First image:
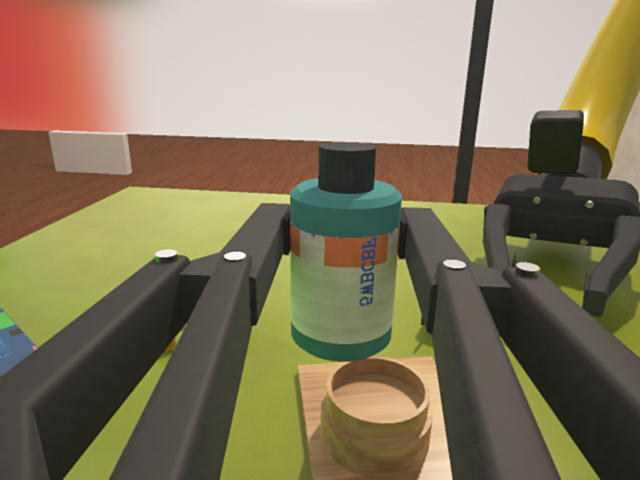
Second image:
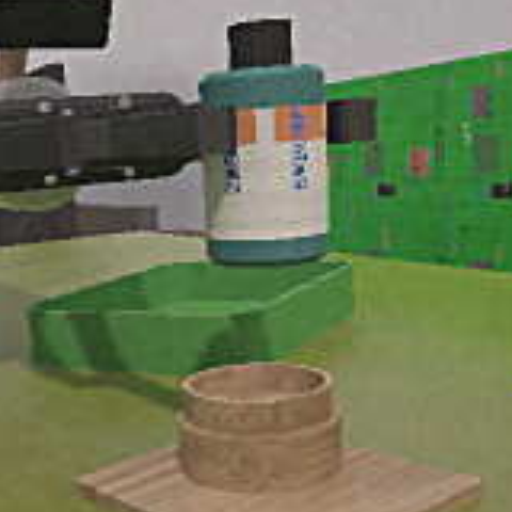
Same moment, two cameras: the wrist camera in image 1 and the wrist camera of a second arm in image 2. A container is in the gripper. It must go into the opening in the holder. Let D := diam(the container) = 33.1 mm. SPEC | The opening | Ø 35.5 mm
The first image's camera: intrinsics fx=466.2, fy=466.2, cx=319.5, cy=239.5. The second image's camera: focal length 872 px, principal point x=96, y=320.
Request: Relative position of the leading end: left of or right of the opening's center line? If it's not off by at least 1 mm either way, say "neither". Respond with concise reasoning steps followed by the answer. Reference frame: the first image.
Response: Leading end at x=340, y=336, opening at x=377, y=386
Gap along the axis ≈ 29.6 mm
Pushed straight in, it lands at x=338, y=408
Its miss has a component of 38.2 px left
Scale that way ≈ 2.74 px/mm
Offset = 38.2 / 2.74 = 13.9 mm
Final answer: left
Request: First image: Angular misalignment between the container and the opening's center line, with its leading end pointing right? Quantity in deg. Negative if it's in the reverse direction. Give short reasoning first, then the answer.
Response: Leading end at x=340, y=336
50 mm back along its center line: x=345, y=189
If it were straight, that would be at x=345, y=190
The difference has a component of 0.2 px left
At about 3.39 px/mm, that's 0.2 / 3.39 = 0.1 mm
Its top leans asin(0.1 / 50) = 0° that way
Final answer: 0
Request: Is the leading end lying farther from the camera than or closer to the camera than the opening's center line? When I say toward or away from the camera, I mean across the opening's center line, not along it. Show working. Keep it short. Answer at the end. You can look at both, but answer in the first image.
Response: The first image: leading end at x=340, y=336, opening at x=377, y=386
The second image: leading end at x=267, y=259, opening at x=256, y=381
Let g be the gap along the axis, d the offset away from the first image's camera, and s the offset to the right in the first image
s ≈ -14.0 mm
In the first image it looks 14.3 mm out along the axis: 0.79 g + 0.61 d + 0.03 s = 14.3
In the second image it looks 33.5 mm out along the axis: 0.97 g - 0.22 d - 0.13 s = 33.5
Solving: g = 29.5 mm, d = -14.0 mm
Final answer: closer
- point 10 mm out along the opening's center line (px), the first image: x=379, y=364
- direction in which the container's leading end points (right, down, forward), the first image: [-0.02, 0.94, 0.34]
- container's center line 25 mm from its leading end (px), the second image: x=264, y=168
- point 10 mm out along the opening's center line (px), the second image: x=254, y=344
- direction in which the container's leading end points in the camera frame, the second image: [0.07, 0.98, 0.20]
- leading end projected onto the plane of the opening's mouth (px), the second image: x=272, y=362
